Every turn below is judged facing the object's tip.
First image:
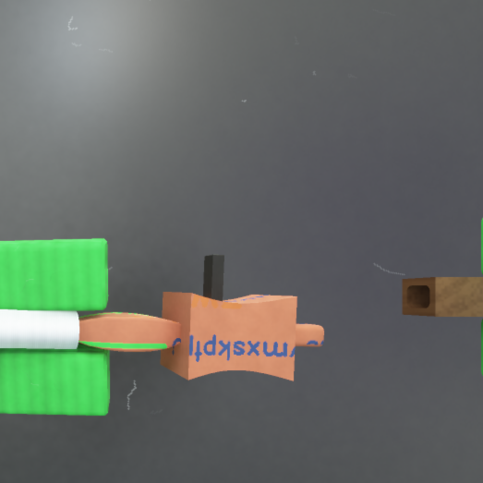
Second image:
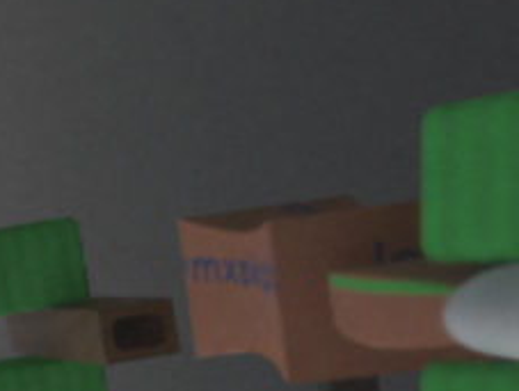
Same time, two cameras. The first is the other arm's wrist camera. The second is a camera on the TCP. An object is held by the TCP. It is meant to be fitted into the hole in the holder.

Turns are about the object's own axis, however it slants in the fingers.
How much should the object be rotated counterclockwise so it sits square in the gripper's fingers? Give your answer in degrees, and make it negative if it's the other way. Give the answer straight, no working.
8.8
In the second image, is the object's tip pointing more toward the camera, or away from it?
away
